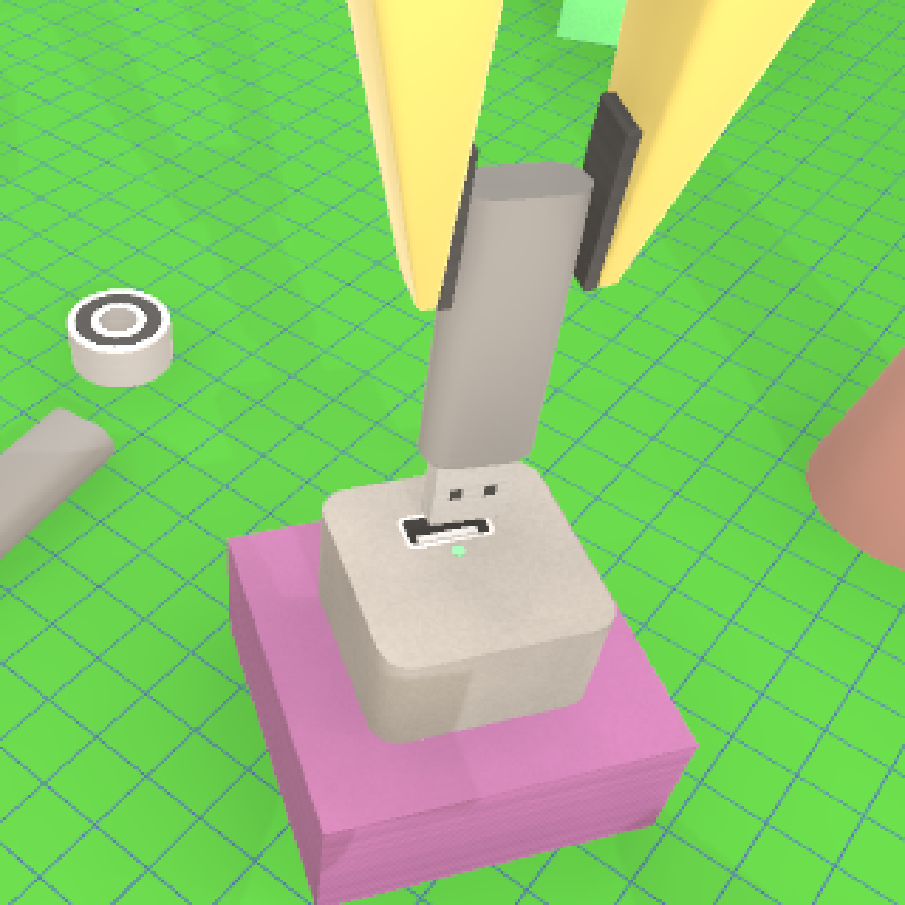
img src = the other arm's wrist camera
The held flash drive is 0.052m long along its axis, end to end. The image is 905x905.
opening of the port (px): (445, 526)
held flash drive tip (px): (462, 512)
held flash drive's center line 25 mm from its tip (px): (488, 371)
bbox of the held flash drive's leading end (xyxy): [420, 497, 504, 526]
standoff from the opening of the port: 2 mm
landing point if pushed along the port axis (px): (460, 521)
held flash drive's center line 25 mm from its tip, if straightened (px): (489, 381)

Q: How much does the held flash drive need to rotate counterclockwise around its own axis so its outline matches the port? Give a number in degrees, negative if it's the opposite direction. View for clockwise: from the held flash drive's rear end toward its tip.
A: 3

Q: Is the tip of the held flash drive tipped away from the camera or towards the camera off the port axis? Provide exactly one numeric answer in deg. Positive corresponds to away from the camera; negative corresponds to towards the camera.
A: -5

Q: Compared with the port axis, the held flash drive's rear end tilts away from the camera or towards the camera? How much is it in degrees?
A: 5 degrees away

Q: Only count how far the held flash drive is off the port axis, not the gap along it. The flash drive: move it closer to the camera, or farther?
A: Closer

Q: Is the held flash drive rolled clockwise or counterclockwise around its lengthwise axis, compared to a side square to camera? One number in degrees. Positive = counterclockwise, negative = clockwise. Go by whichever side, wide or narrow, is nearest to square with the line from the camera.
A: 25
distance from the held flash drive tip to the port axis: 3 mm
